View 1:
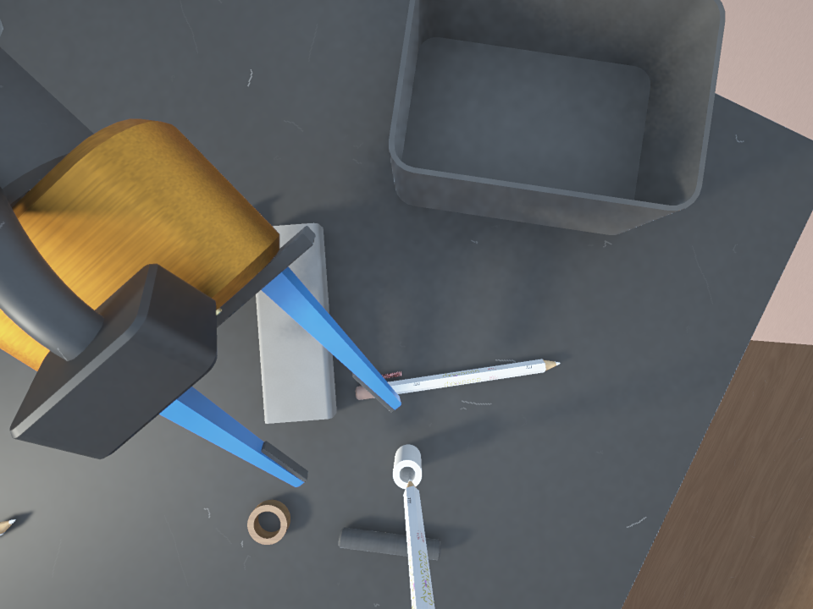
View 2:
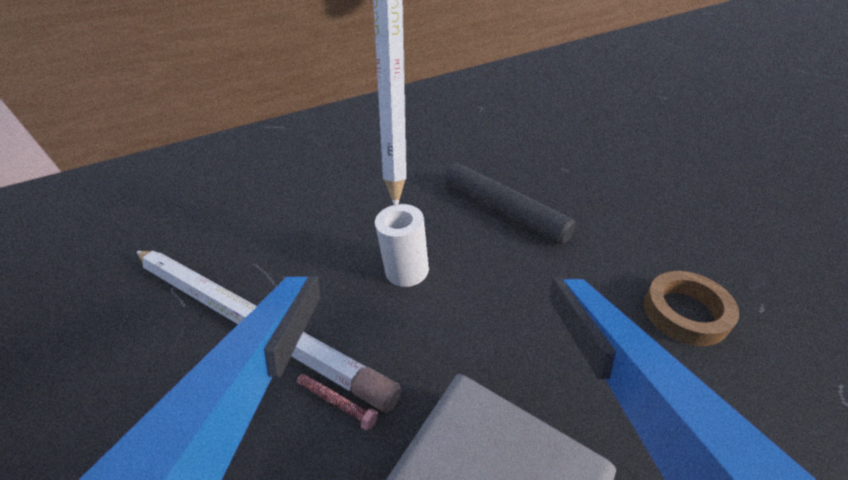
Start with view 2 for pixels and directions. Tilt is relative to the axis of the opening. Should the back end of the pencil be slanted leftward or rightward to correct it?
It should be slanted leftward.
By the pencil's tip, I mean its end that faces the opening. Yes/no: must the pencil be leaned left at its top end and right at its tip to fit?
yes
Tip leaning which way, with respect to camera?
Toward the camera.
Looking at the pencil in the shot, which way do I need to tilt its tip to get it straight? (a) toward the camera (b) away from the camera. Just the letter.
b
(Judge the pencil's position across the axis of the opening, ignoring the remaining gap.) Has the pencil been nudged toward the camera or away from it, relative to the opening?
Away from it
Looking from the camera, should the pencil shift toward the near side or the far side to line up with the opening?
Near side
